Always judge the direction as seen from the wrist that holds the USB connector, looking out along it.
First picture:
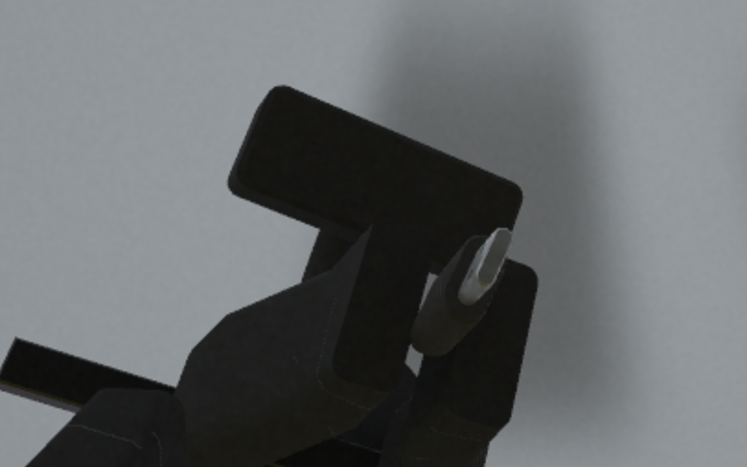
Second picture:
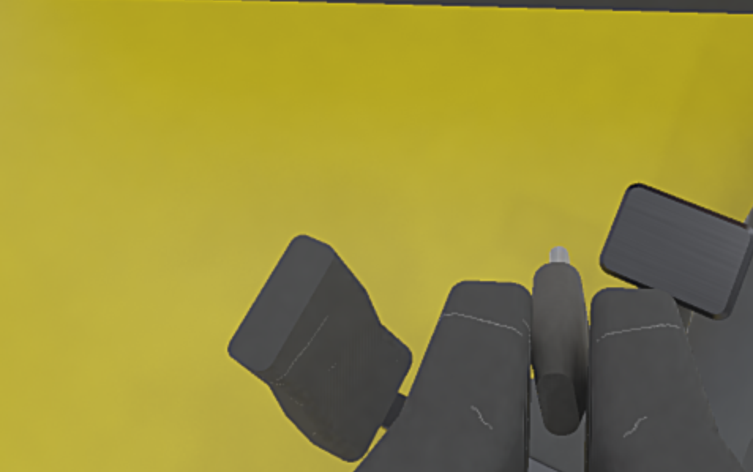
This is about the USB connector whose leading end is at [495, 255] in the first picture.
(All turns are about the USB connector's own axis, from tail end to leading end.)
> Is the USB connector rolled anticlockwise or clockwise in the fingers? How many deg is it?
11° anticlockwise
